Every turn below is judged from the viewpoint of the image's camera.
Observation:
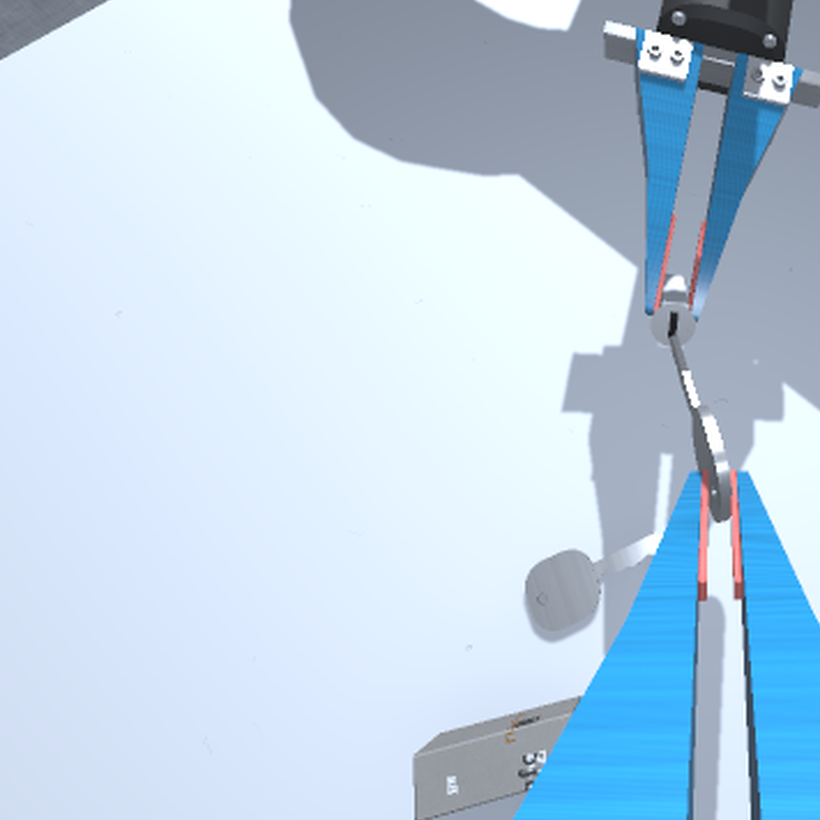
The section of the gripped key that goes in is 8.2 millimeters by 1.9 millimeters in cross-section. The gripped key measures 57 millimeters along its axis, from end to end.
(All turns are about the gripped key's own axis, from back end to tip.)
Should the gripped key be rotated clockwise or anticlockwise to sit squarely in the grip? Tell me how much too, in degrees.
anticlockwise, 3 deg
